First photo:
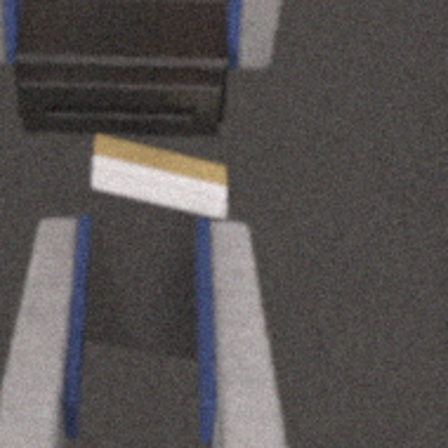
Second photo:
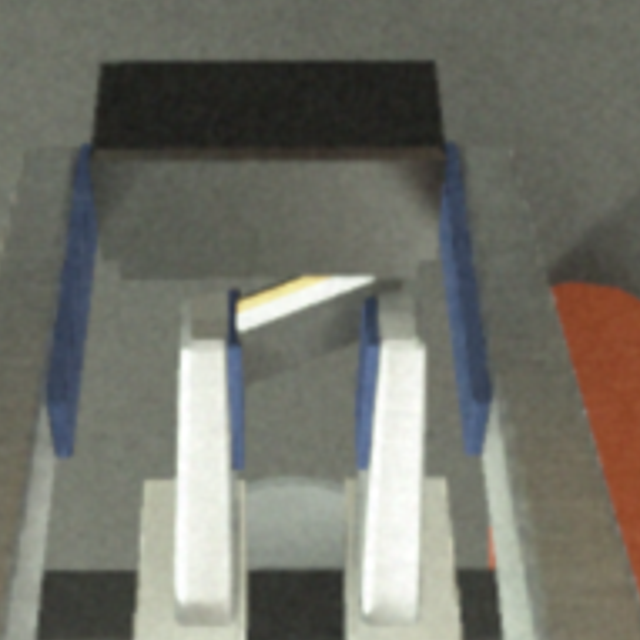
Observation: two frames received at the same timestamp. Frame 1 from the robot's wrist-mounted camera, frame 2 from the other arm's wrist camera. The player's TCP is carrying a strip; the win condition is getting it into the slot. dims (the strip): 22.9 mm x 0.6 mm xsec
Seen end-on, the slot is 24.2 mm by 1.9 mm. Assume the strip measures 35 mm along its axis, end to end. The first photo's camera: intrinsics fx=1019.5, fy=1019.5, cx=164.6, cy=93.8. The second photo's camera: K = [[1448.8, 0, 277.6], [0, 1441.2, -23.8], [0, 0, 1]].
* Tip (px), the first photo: (161, 151)
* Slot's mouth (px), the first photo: (120, 111)
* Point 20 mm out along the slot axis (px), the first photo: (115, 196)
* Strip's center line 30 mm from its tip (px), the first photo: (157, 323)
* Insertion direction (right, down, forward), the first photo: [0.00, -0.63, 0.78]
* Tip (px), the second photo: (326, 266)
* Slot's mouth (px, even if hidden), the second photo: (268, 240)
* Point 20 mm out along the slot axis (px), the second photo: (268, 336)
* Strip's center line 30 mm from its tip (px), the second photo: (318, 346)
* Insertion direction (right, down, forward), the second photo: [0.00, -0.73, -0.69]
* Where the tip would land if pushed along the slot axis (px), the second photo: (328, 228)
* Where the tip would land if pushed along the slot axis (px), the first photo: (161, 120)
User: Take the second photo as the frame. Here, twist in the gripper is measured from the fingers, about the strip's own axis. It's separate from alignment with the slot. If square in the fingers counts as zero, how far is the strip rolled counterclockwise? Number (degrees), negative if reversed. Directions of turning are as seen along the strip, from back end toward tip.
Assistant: -22
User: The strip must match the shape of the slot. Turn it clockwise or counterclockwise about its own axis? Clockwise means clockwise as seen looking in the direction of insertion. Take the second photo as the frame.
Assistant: Counterclockwise
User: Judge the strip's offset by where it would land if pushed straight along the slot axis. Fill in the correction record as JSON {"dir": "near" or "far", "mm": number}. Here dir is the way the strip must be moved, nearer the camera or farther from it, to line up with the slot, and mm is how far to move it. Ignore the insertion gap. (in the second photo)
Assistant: {"dir": "near", "mm": 2.0}
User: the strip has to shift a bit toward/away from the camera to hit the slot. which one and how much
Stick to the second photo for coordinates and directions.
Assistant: toward, 2.0 mm
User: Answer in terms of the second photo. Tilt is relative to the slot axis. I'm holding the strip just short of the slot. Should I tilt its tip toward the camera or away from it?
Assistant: Away from the camera.
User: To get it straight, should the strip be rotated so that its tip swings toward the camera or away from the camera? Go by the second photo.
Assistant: Away from the camera
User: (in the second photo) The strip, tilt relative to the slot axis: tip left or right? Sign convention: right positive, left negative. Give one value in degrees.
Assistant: 1
